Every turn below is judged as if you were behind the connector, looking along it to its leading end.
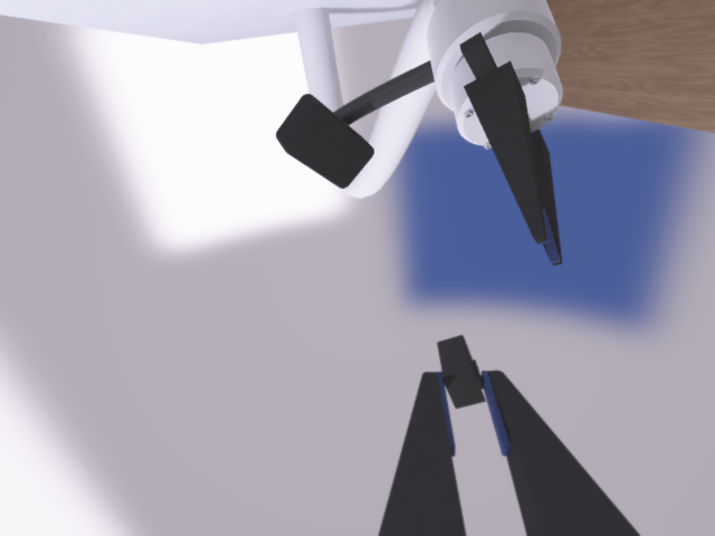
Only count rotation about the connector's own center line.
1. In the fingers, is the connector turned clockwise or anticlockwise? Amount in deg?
19 degrees anticlockwise
